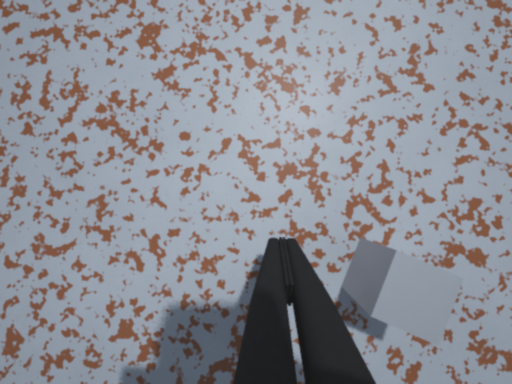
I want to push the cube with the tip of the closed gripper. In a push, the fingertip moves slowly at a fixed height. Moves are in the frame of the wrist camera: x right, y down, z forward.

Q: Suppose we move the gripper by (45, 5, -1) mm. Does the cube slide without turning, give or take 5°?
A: No.

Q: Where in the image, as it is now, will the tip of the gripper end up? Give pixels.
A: (387, 258)

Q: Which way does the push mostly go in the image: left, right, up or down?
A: right
